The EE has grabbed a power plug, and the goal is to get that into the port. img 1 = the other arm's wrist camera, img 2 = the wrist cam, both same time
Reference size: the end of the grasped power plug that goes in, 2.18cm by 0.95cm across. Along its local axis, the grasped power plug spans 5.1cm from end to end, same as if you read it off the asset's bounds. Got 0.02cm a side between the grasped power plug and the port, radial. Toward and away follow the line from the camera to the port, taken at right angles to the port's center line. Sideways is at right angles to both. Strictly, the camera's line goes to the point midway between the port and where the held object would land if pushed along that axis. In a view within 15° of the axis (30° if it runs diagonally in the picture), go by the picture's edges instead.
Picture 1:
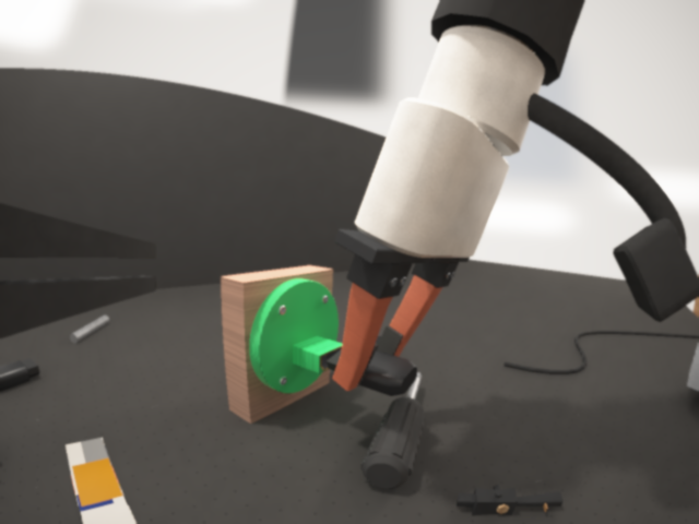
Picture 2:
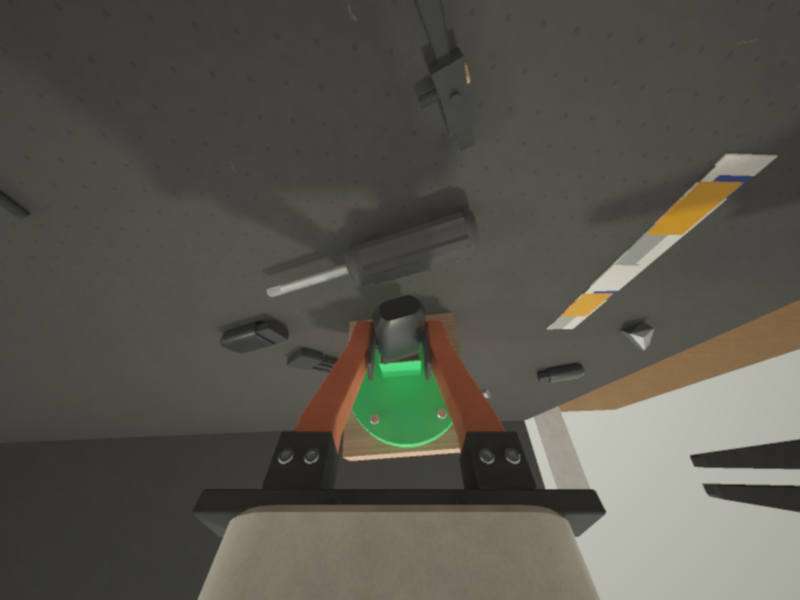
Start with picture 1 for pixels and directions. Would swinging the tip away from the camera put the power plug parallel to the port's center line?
No
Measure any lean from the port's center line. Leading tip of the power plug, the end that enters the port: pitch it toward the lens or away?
Toward the lens
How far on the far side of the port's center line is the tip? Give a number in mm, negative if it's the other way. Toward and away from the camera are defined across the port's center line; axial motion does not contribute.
-0.9
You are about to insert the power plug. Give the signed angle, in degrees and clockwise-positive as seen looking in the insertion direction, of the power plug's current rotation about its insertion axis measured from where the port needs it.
-15.7°
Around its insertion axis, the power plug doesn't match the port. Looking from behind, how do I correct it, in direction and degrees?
Clockwise by 15.7°
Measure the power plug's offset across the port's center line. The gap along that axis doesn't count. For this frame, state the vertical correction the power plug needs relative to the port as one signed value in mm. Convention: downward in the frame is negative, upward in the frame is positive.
-1.6 mm
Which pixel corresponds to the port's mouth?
[332, 358]
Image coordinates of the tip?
[338, 358]
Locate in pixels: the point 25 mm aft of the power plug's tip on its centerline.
[371, 368]
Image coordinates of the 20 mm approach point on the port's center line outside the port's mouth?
[358, 367]
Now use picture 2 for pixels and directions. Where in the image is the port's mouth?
[399, 352]
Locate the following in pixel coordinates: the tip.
[399, 352]
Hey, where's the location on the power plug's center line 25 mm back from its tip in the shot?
[399, 333]
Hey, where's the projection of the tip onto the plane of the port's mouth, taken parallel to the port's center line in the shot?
[399, 355]
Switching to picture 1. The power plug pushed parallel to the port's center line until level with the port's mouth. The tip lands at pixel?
[332, 356]
